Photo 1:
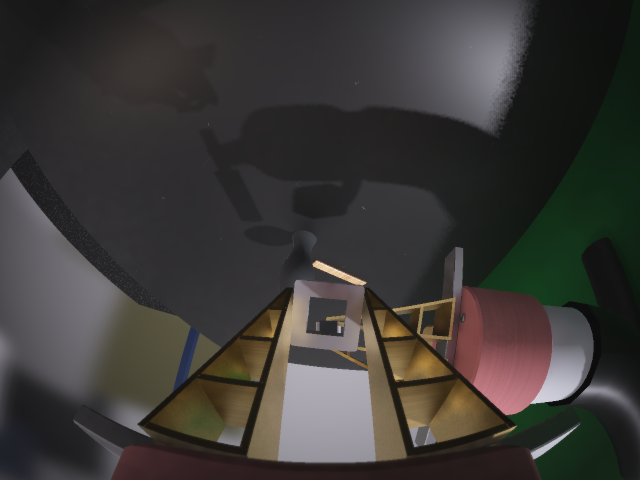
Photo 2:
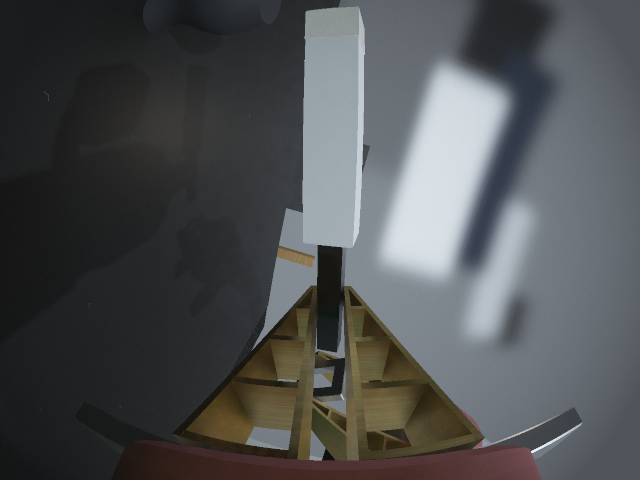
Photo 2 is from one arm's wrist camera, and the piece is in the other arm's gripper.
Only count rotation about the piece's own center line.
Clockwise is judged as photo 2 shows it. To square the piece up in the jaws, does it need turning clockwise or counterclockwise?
Clockwise

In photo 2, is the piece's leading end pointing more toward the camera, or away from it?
Toward

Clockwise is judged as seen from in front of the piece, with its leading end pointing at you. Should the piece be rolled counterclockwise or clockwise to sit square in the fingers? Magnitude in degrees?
6 degrees clockwise

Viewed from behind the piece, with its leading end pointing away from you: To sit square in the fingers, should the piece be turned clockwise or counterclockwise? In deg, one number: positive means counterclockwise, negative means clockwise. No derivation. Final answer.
6
